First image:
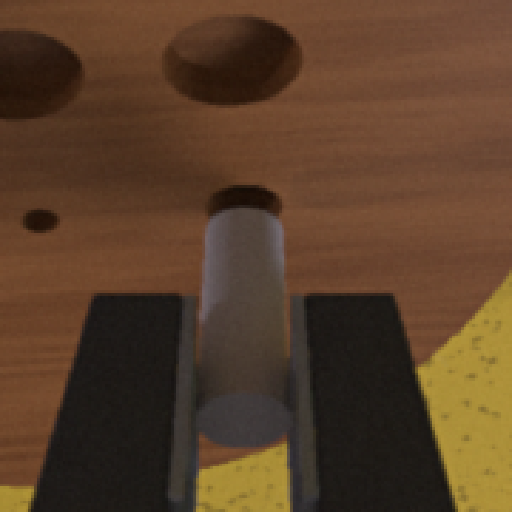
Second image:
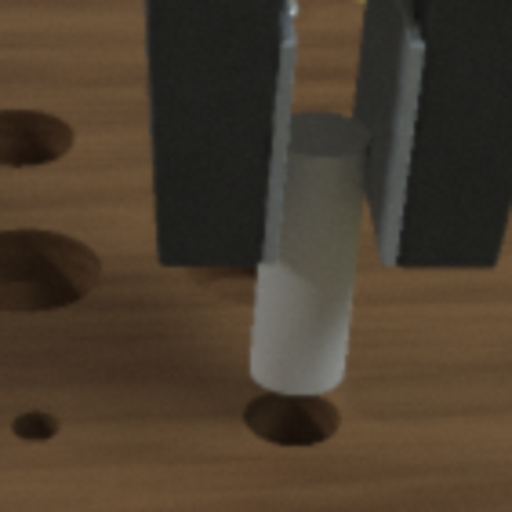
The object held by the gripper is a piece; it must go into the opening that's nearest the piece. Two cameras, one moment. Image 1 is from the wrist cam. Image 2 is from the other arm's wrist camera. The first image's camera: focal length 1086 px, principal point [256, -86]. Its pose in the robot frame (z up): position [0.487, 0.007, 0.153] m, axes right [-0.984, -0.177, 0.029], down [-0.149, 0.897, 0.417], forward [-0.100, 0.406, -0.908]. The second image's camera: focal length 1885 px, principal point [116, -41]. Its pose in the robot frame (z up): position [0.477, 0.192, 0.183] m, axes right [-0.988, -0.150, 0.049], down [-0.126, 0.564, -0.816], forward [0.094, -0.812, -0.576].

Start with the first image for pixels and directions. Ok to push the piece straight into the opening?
Not yet. Swing the piece's tail end 4° away from the viewer, pivoting on its tip. Turn it 4° anticlockwise, as seen from its tail end. Shift the piece 0.9 mm away from the viewer. Then push it straight in.
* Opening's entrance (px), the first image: [243, 207]
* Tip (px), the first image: [244, 232]
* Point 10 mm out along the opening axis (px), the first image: [245, 275]
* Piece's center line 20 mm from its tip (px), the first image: [243, 380]
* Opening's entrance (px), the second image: [292, 417]
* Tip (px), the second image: [296, 370]
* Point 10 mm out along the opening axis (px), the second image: [304, 334]
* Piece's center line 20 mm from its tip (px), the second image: [316, 179]
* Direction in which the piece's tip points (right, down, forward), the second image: [-0.03, 0.85, 0.52]
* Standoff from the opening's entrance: 4.8 mm
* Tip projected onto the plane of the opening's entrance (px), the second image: [290, 409]
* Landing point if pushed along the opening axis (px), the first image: [243, 201]

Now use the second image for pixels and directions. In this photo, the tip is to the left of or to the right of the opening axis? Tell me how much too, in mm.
Left, 0.2 mm
